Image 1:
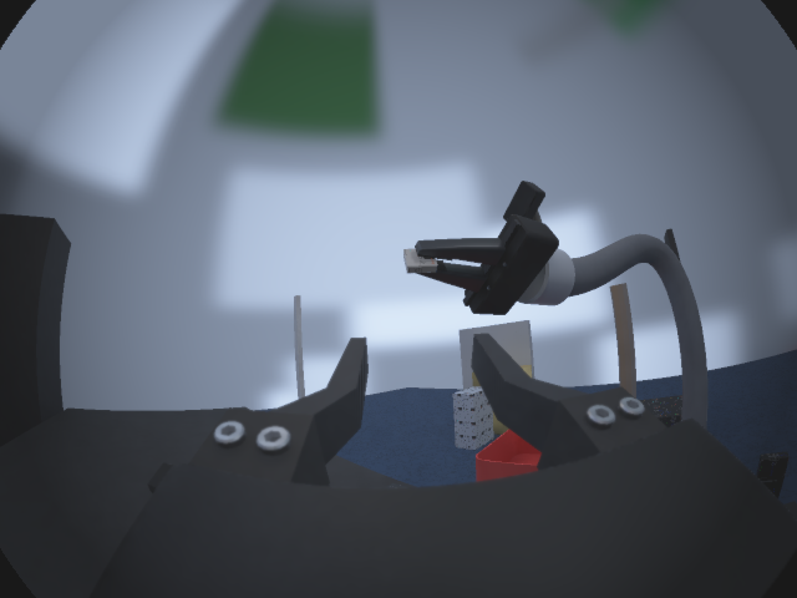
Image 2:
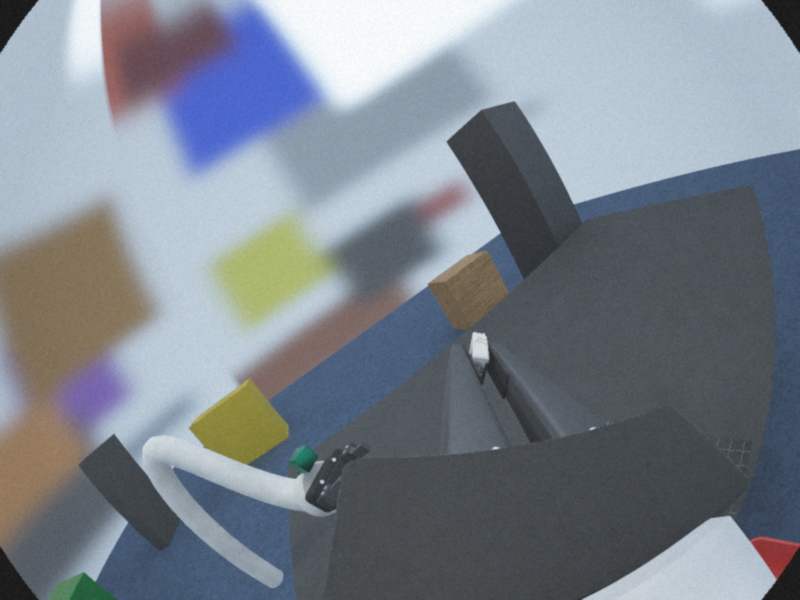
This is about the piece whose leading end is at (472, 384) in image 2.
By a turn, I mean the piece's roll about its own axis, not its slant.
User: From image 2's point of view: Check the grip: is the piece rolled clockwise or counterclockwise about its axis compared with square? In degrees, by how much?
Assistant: clockwise, 14 degrees
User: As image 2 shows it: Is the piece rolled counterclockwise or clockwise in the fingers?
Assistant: clockwise
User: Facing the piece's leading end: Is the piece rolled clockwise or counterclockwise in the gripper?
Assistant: counterclockwise
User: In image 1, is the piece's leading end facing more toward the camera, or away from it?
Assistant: toward
